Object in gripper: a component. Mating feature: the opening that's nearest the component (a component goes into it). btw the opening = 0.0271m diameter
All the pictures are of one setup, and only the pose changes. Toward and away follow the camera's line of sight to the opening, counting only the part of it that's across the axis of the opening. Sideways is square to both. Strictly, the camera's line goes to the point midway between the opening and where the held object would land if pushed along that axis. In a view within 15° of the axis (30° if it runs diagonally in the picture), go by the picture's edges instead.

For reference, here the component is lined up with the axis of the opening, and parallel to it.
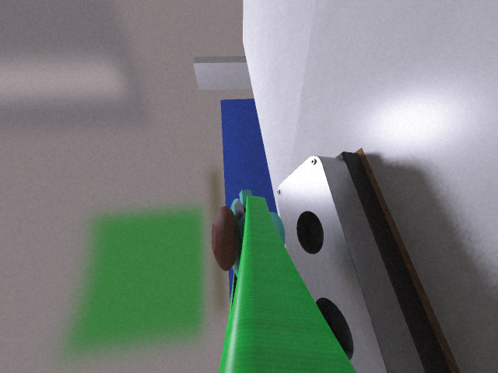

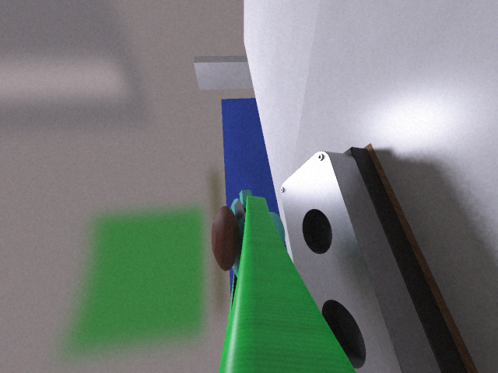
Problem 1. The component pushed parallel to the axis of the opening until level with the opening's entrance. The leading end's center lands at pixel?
(309, 232)
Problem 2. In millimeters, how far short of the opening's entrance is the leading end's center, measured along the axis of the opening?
25.2 mm

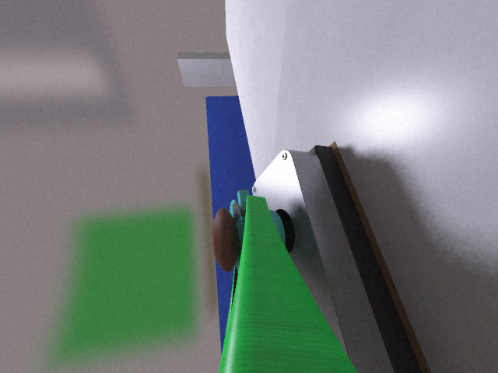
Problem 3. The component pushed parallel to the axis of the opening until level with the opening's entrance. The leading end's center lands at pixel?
(281, 231)
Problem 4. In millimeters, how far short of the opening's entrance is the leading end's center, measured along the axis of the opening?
4.5 mm

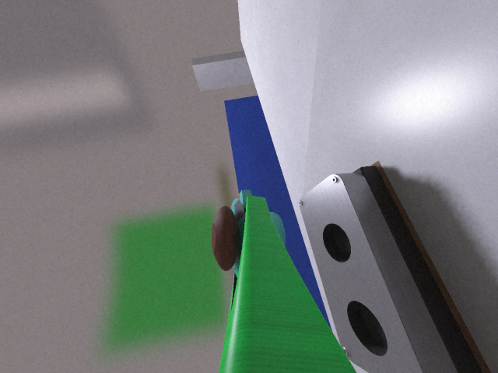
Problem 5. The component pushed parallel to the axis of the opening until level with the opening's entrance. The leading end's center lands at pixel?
(342, 223)
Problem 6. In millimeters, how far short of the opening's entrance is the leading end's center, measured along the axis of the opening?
49.7 mm

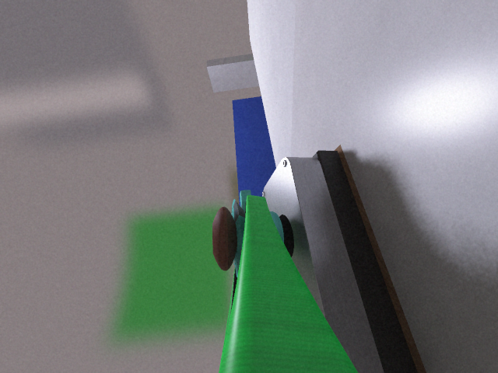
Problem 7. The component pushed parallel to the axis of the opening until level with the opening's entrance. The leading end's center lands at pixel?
(286, 232)
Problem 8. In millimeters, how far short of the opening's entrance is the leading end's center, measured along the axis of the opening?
7.2 mm

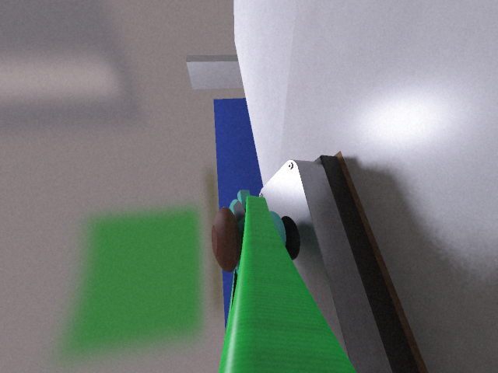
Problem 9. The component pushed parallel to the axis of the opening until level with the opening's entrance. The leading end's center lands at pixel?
(288, 231)
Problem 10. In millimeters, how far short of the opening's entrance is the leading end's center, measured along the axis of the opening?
10.2 mm

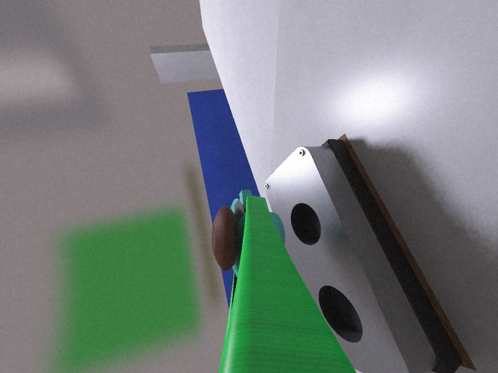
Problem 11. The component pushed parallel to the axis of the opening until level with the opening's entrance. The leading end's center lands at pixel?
(302, 226)
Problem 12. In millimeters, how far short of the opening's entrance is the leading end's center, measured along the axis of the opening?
22.0 mm

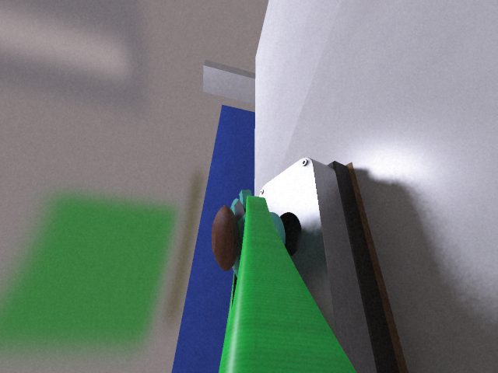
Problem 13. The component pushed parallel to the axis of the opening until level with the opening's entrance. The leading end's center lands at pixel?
(283, 235)
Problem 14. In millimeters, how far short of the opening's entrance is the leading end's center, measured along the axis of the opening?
6.9 mm
